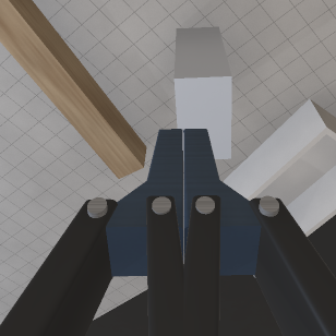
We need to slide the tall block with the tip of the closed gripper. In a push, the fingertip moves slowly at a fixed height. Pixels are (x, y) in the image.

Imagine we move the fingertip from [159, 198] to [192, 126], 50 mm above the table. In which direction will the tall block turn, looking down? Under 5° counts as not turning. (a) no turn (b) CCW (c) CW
a
